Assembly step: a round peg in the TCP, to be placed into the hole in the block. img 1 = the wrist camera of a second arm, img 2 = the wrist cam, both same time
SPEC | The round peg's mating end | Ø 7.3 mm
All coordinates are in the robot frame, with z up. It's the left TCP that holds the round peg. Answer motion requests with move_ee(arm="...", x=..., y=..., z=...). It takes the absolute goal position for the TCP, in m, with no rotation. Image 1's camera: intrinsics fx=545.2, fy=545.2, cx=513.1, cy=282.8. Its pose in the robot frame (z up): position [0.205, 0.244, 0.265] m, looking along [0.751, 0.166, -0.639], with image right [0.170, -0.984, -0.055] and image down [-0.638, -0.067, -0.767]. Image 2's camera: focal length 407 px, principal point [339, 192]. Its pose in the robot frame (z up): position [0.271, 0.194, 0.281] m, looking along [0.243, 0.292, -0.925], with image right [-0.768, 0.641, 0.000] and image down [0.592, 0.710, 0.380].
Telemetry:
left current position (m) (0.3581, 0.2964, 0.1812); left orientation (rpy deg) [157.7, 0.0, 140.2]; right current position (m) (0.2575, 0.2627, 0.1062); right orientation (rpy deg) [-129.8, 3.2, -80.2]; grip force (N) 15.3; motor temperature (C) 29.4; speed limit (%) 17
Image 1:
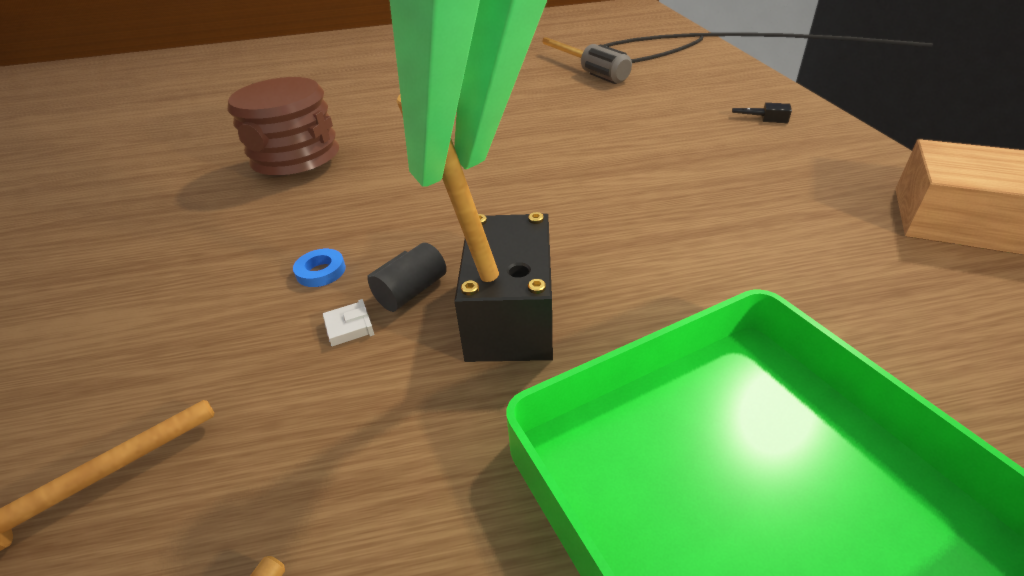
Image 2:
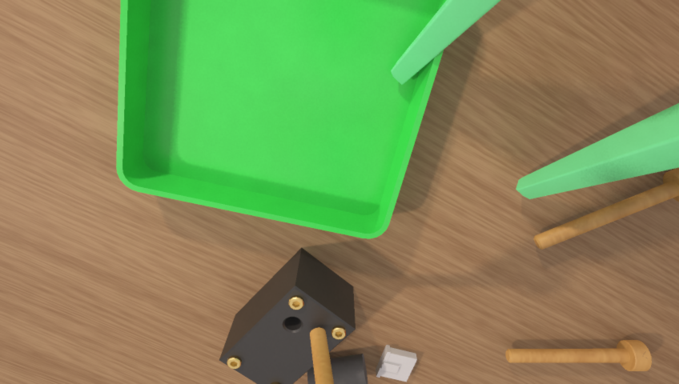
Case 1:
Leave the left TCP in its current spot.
move_ee(arm="left", x=0.3581, y=0.2964, z=0.1812)

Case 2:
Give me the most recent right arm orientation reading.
[-129.8, 3.2, -80.2]

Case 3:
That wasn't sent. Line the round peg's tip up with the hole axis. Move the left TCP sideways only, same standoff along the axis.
move_ee(arm="left", x=0.3645, y=0.2865, z=0.1812)
